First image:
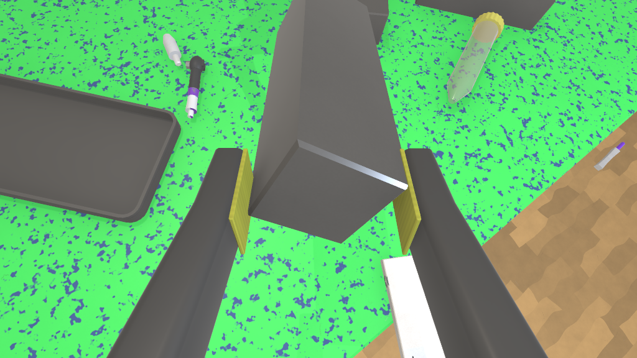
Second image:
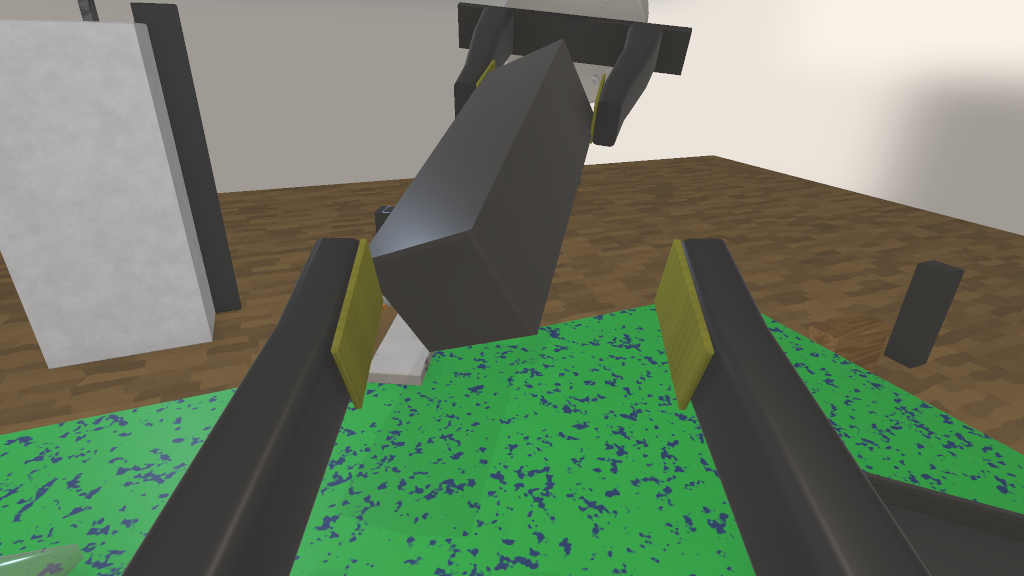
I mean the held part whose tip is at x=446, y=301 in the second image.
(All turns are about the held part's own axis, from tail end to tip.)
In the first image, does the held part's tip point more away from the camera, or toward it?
Away
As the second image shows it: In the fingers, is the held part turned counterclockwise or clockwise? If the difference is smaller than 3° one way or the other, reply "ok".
Counterclockwise
